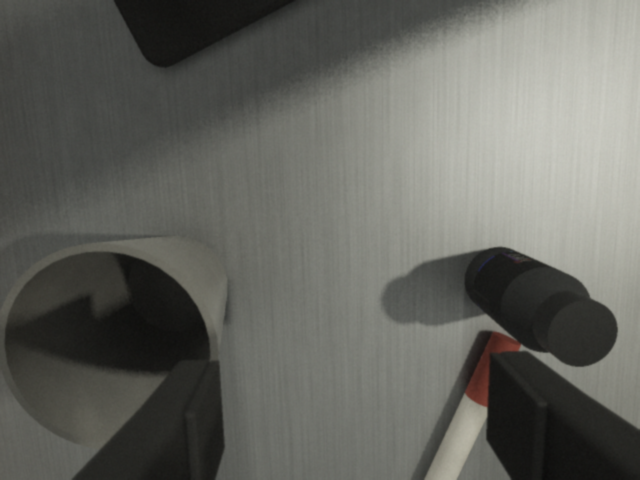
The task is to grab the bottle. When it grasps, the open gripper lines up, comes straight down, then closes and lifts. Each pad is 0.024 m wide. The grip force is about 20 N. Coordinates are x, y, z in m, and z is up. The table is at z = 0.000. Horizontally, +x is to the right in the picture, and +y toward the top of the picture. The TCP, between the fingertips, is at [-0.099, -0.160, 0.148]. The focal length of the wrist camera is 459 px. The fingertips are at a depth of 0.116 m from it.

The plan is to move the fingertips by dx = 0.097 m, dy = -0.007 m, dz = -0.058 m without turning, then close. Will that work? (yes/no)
no
